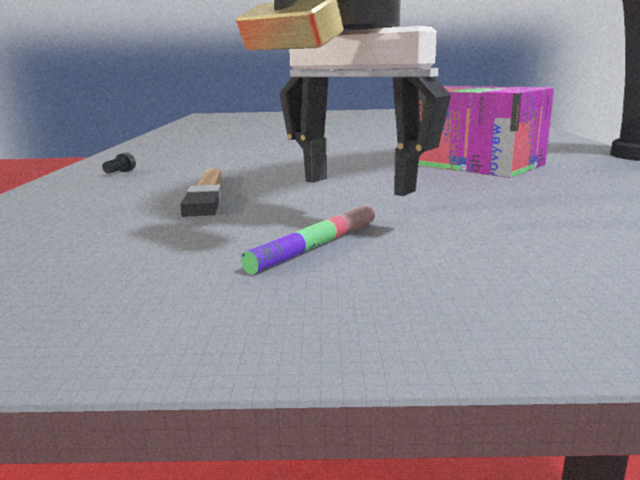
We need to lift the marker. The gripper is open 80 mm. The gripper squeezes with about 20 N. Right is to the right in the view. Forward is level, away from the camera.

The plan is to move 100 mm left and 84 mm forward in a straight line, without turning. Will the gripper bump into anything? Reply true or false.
false
